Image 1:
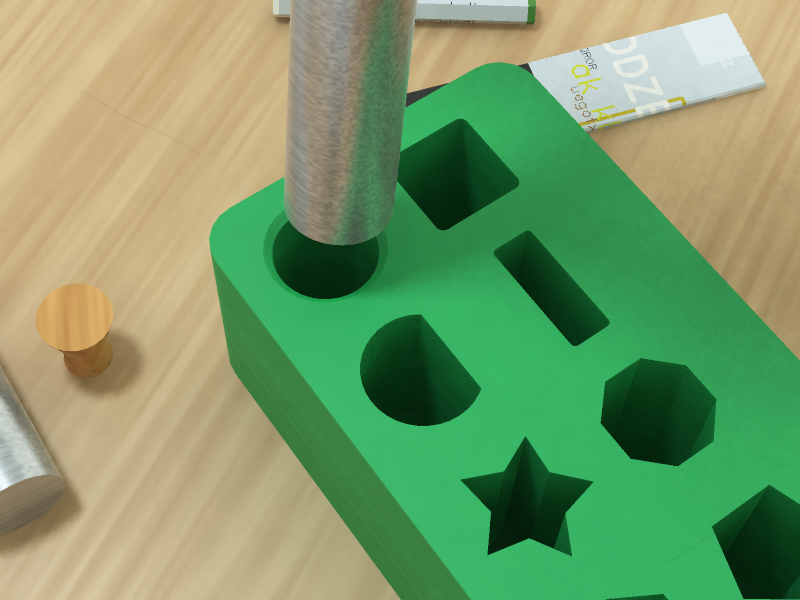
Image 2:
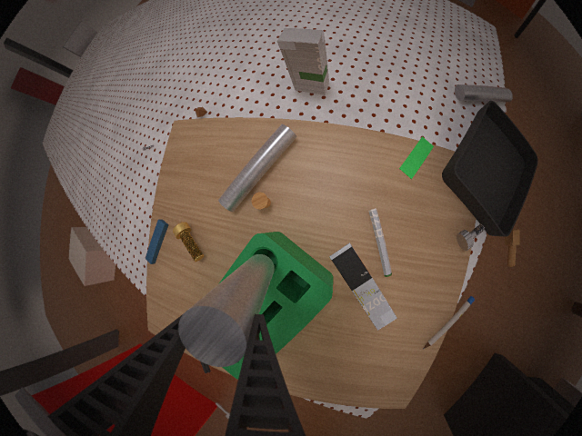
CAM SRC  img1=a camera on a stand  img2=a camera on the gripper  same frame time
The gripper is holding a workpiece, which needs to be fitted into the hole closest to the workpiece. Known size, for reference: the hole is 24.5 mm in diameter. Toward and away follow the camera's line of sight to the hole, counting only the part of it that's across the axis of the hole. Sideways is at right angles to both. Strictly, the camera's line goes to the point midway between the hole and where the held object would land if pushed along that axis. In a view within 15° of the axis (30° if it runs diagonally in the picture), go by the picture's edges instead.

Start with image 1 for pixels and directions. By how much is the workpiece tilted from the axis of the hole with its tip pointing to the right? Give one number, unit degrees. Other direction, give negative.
-4.1
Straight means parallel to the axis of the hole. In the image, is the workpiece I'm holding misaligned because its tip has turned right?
No
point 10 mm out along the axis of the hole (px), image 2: (259,263)
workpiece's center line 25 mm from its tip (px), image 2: (255,274)
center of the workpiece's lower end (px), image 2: (260,268)
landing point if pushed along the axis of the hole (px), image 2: (265,264)
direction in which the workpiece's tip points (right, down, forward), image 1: [-0.08, 0.65, 0.76]
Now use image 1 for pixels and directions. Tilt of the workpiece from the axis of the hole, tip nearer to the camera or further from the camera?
nearer
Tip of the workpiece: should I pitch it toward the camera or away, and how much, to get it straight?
Away, 11.1°
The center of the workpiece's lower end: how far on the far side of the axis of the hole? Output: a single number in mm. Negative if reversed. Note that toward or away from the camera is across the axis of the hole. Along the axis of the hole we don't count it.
+1.6
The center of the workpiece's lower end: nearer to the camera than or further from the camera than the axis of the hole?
further
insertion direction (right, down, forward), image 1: [-0.02, 0.49, 0.87]
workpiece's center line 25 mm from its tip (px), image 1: (344,120)
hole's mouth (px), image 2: (263,262)
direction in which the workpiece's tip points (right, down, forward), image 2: [0.00, 0.03, 1.00]
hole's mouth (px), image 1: (325,248)
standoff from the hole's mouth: 15.6 mm
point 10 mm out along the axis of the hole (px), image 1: (324,224)
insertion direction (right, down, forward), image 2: [0.20, 0.03, 0.98]
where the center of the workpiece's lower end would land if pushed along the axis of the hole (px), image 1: (339,241)
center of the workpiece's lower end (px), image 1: (338,204)
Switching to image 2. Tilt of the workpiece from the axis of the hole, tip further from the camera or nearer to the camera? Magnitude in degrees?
10.2 degrees further
